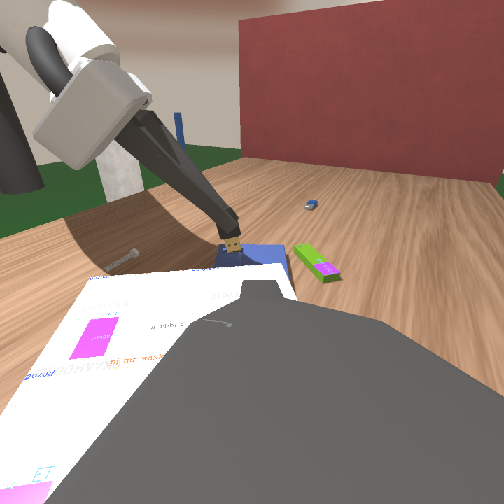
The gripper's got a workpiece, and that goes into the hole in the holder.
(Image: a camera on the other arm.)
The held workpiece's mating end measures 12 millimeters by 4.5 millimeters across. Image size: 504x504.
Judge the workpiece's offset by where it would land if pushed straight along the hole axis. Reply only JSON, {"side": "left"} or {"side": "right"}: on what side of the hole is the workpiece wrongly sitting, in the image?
{"side": "right"}
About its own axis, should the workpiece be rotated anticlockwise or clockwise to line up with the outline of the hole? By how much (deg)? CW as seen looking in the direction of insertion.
Can't tell exactly from this view: probably between 16° clockwise and 17° anticlockwise. A closer look or another angle would help.
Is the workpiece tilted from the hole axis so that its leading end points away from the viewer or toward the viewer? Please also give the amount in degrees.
toward, 14°
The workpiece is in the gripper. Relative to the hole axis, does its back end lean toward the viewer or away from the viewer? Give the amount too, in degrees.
away, 14°
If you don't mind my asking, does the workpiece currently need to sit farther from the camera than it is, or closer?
farther
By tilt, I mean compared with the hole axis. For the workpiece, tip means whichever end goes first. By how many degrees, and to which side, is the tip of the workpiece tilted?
13° to the right
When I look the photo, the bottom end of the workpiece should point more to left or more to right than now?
left
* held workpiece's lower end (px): (234, 250)
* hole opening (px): (232, 250)
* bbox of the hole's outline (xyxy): [225, 249, 239, 252]
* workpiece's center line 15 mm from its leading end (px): (229, 233)
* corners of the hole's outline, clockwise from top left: (225, 249), (239, 249), (239, 252), (225, 252)
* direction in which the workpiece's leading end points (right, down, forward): [0.24, 0.93, 0.28]
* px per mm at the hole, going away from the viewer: 0.6
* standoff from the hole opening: 1.9 mm
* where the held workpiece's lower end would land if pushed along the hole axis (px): (234, 252)
